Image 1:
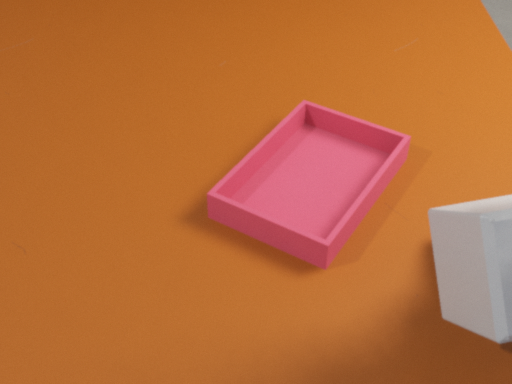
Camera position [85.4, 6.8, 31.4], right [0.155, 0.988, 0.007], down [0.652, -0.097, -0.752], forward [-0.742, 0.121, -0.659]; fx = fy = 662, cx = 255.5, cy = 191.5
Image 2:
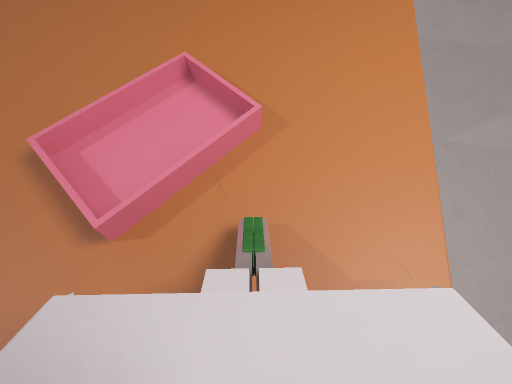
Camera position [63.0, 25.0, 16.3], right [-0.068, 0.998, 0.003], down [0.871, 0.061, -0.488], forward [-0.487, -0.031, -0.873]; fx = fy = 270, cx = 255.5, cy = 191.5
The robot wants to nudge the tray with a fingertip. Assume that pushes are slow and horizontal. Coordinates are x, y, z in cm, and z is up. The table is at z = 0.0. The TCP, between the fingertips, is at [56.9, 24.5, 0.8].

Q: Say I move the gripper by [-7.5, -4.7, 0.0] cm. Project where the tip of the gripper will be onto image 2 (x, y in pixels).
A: [197, 130]

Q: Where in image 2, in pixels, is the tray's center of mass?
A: [155, 136]

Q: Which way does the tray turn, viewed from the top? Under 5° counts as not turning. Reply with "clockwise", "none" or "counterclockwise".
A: counterclockwise
